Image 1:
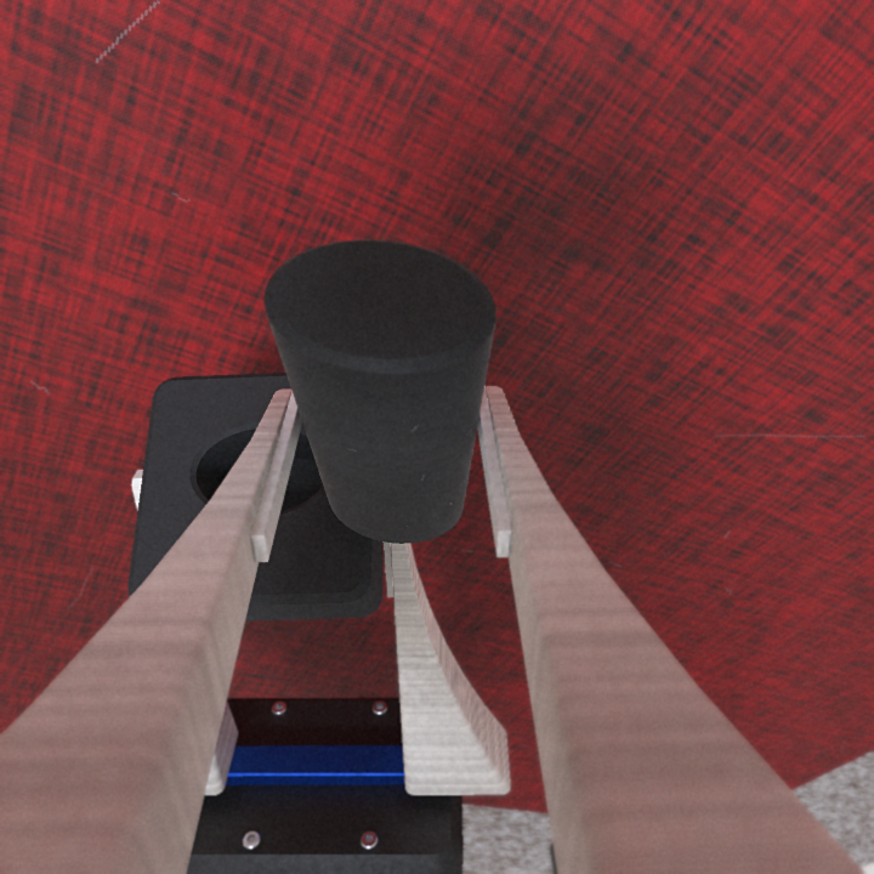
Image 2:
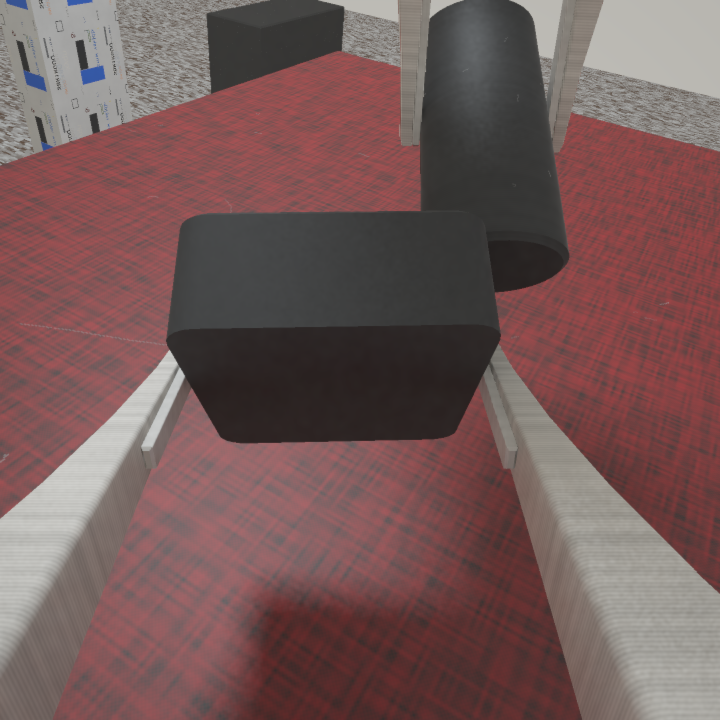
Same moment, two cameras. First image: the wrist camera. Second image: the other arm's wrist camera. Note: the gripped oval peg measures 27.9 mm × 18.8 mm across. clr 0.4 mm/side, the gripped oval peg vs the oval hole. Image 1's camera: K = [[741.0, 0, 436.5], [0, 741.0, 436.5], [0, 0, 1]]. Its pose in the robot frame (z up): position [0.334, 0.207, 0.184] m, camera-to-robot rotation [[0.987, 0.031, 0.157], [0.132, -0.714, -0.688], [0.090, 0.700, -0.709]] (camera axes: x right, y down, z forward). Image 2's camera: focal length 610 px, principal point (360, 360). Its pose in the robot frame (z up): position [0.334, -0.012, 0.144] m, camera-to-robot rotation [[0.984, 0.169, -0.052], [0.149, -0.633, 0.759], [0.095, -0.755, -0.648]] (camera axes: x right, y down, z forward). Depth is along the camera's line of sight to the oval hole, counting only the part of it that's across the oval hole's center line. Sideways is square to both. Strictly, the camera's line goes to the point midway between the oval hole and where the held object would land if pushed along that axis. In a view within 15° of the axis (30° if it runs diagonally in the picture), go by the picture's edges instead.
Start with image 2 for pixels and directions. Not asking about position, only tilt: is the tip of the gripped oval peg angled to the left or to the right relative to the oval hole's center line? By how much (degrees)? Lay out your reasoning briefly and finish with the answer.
Tip at (494, 268)
50 mm back along its center line: (480, 92)
If it were straight, that would be at (466, 84)
The difference has a component of 14.3 px to the right
At about 4.46 px/mm, that's 14.3 / 4.46 = 3.2 mm
Its back end leans asin(3.2 / 50) = 4° that way, so its tip points to the left
So: 4 degrees left

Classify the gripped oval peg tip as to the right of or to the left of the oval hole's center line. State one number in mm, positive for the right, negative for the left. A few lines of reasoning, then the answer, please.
Tip at (494, 268), oval hole at (342, 298)
Gap along the axis ≈ 1.2 mm
Pushed straight in, it lands at (494, 273)
Its miss has a component of 153.6 px to the right
Scale that way ≈ 5.14 px/mm
Offset = 153.6 / 5.14 = 29.9 mm
So: 29.9

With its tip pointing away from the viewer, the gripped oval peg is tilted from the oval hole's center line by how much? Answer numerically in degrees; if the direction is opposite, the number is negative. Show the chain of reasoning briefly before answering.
Tip at (494, 268)
50 mm back along its center line: (480, 92)
If it were straight, that would be at (466, 84)
The difference has a component of 9.3 px away from the viewer
At about 3.63 px/mm, that's 9.3 / 3.63 = 2.6 mm
Its back end leans asin(2.6 / 50) = 3° that way, so its tip points toward the viewer
So: -3

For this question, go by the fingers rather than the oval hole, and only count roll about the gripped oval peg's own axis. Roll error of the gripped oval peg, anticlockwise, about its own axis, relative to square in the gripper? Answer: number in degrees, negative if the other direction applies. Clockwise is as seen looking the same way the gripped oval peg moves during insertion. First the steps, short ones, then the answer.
Across its tip, its midline runs from (428, 271) to (562, 264)
Square in the fingers, that would run from (428, 265) to (559, 271)
So it's rolled about 9° clockwise
So: -9

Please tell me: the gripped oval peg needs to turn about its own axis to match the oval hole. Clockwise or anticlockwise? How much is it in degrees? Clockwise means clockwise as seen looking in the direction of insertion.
9 degrees anticlockwise

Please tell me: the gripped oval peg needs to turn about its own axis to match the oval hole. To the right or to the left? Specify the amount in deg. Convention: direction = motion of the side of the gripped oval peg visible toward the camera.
9 degrees right

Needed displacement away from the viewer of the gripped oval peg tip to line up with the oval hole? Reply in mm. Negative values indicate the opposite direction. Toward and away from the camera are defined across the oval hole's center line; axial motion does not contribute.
4.1

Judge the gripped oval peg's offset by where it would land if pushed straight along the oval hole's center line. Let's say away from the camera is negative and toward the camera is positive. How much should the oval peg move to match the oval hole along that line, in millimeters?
-4.1 mm

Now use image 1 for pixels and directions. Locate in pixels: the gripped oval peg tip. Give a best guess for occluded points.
(396, 500)

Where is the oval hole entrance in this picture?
(261, 468)

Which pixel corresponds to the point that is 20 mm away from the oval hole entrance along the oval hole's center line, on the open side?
(232, 433)

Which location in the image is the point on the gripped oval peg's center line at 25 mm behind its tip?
(392, 453)

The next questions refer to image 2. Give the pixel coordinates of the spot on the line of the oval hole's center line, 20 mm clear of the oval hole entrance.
(341, 219)

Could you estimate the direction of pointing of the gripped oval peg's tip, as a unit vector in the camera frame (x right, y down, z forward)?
[-0.04, 0.88, -0.47]

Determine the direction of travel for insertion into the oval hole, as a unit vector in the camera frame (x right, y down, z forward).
[0.03, 0.90, -0.44]

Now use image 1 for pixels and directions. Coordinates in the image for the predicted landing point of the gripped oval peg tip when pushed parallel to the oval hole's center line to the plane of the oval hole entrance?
(396, 501)
